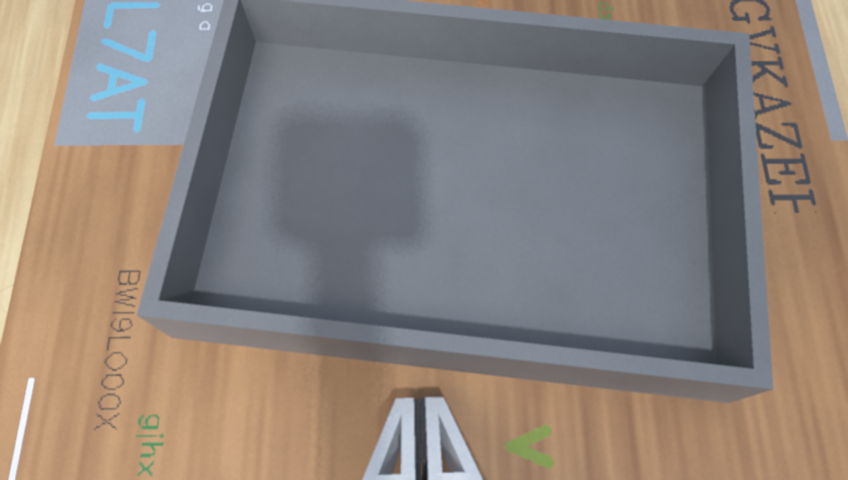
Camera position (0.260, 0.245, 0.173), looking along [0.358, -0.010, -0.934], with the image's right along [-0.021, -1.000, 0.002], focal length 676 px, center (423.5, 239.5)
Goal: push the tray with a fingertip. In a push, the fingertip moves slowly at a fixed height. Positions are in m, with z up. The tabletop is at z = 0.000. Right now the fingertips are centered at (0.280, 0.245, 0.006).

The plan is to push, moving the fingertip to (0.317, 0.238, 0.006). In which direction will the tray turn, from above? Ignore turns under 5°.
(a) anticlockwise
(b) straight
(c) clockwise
b

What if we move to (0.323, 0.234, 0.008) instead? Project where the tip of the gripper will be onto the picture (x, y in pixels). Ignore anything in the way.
(459, 238)
